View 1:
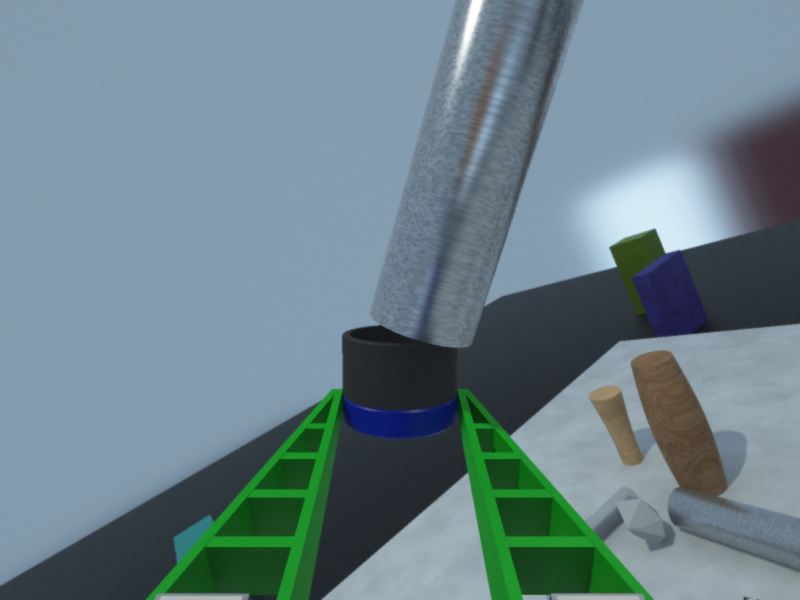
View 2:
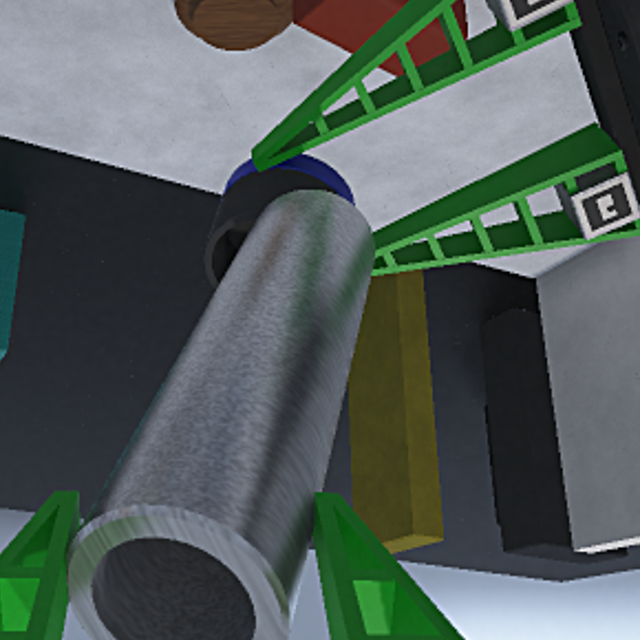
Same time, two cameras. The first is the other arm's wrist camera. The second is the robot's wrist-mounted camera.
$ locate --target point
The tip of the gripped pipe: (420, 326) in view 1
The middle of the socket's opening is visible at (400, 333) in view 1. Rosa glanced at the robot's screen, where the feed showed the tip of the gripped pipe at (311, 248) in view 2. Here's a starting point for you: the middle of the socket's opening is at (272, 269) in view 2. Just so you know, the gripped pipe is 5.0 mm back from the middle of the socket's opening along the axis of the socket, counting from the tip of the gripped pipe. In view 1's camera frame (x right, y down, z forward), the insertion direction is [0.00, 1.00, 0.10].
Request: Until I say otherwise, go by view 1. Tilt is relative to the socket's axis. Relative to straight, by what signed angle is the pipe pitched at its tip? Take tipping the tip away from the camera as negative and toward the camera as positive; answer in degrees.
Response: -6°

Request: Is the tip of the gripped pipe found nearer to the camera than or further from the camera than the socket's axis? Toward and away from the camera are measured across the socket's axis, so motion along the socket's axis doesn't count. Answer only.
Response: nearer

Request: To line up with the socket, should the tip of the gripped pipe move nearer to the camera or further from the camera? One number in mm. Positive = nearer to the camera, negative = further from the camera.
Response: -16
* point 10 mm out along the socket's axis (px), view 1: (400, 305)
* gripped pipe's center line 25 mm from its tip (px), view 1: (443, 250)
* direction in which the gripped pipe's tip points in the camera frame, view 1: [-0.27, 0.94, 0.19]
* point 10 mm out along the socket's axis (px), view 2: (267, 292)
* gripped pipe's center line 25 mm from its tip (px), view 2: (297, 286)
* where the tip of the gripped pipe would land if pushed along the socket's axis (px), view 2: (314, 237)
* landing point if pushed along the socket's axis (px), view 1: (420, 341)
